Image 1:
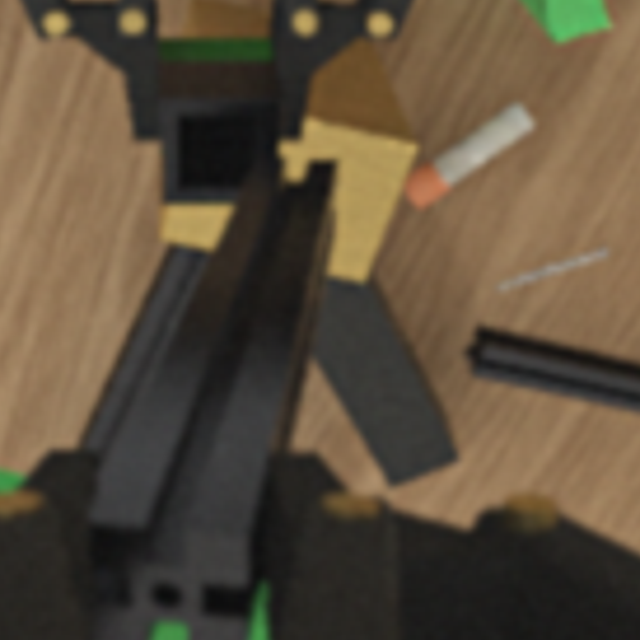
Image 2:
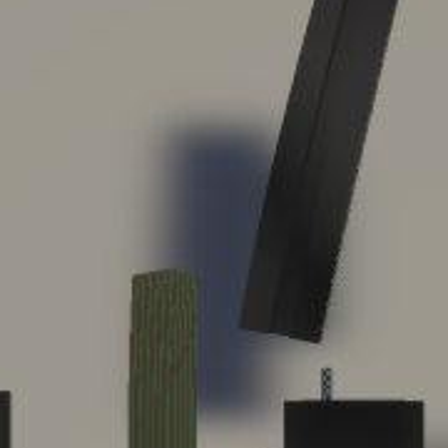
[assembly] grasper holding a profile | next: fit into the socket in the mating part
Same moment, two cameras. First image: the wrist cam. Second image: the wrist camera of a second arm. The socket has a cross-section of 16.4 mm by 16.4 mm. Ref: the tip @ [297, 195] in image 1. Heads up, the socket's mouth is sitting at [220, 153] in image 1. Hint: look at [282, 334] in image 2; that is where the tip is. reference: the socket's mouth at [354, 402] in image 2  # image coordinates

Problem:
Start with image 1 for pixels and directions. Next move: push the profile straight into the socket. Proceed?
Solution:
No. Swing the profile's back end 10° right and 12° farther from the camera, pivoting on its tip. Move the profile 13 mm left and 5 mm closer to the camera. Then slide it straight in.

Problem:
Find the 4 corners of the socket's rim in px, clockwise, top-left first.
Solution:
[178, 114], [264, 114], [261, 190], [178, 190]

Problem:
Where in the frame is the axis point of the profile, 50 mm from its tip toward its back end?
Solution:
[264, 297]

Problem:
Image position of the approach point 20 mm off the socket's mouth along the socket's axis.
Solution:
[226, 201]

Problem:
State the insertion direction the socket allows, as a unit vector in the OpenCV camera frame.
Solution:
[-0.01, -0.64, 0.77]

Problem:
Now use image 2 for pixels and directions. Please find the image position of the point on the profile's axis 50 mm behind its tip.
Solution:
[336, 88]

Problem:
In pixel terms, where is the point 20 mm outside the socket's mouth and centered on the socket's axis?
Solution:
[354, 295]

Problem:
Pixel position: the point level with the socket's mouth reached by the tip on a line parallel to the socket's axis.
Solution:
[282, 402]

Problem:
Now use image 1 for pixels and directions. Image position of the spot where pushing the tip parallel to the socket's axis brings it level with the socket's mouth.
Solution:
[290, 164]

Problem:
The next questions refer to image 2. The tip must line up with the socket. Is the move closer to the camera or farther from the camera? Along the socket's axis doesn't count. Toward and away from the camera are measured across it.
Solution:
Closer

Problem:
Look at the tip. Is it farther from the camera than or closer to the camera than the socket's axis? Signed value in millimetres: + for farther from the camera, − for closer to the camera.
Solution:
+3
